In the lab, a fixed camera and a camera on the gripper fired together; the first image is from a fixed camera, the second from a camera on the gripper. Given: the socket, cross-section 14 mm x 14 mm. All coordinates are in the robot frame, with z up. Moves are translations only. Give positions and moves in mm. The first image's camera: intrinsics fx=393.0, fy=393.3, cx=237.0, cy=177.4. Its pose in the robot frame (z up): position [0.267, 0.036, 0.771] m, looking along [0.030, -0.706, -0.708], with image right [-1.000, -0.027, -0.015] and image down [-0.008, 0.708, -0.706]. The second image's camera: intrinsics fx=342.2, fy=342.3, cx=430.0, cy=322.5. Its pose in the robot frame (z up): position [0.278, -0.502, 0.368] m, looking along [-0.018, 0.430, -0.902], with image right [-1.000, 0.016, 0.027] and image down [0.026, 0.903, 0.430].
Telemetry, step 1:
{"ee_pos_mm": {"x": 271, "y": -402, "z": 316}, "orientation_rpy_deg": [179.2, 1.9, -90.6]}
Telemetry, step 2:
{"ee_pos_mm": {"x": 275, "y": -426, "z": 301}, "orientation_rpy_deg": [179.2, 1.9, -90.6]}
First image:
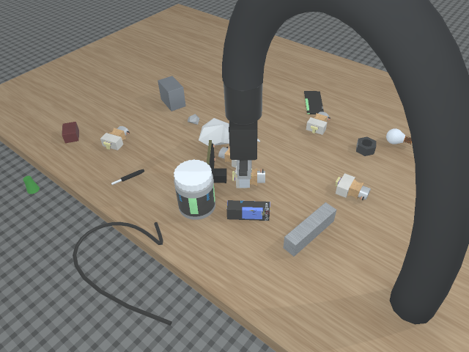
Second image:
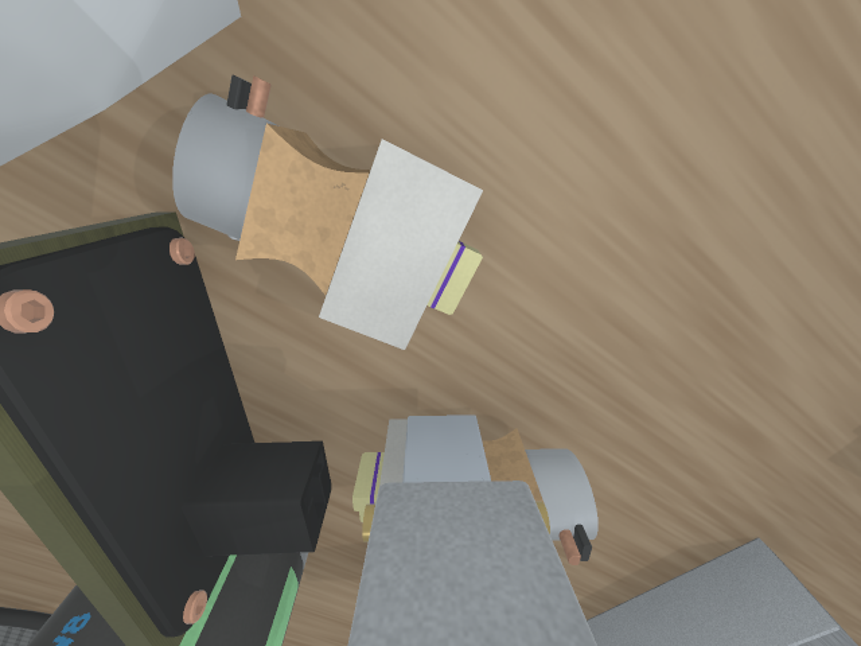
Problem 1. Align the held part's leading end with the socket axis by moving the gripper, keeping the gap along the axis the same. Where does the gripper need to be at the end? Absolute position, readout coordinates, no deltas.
{"x": 275, "y": -428, "z": 302}
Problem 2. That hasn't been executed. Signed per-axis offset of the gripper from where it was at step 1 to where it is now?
{"x": 4, "y": -24, "z": -15}
